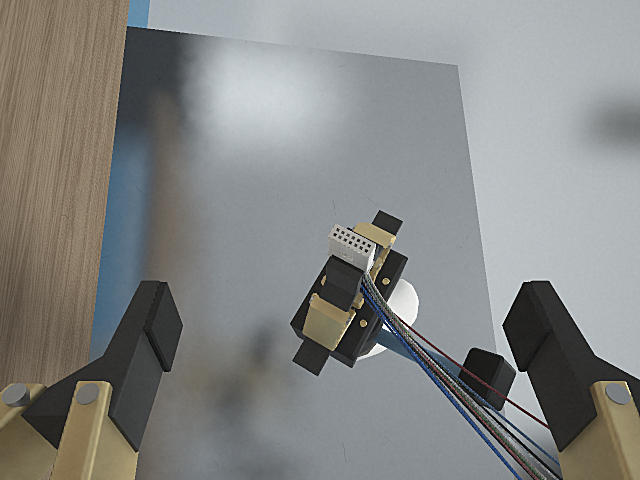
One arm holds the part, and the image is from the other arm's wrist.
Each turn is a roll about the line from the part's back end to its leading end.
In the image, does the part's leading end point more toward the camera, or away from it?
toward
